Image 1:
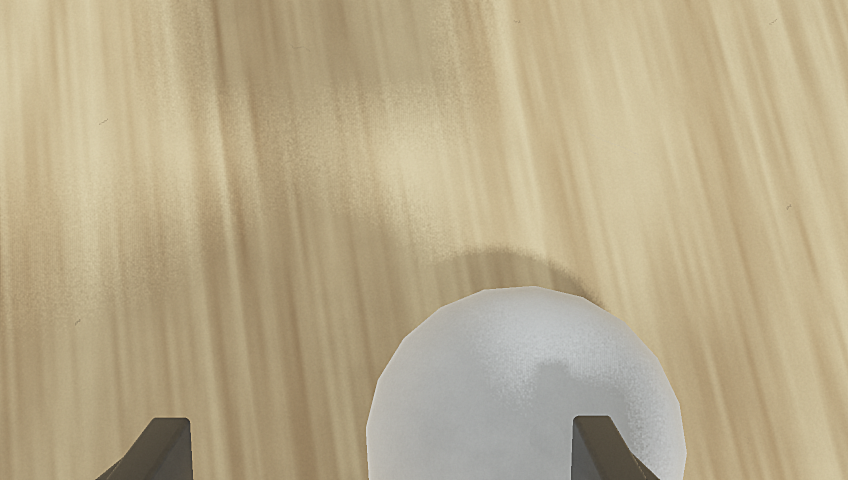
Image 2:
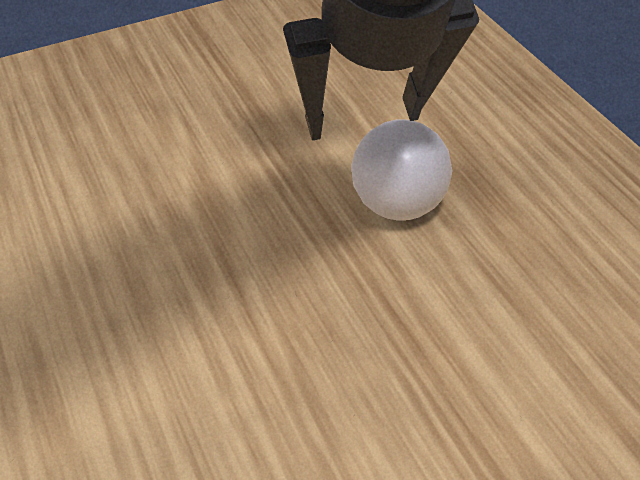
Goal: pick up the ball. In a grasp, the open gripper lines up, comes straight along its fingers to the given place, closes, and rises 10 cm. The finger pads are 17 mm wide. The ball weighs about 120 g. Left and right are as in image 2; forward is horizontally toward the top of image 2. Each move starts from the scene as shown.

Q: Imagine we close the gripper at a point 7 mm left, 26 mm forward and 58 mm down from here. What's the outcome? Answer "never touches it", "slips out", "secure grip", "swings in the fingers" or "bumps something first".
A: bumps something first

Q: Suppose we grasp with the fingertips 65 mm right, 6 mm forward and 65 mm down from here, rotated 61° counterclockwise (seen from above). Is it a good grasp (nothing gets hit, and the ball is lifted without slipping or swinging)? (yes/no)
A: no

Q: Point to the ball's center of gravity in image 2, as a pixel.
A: [401, 170]

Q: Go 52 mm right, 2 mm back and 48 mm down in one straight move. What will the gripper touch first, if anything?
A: The ball

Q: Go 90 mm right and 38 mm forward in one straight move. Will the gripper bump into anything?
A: No

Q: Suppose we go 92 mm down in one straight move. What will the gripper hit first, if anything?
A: The ball
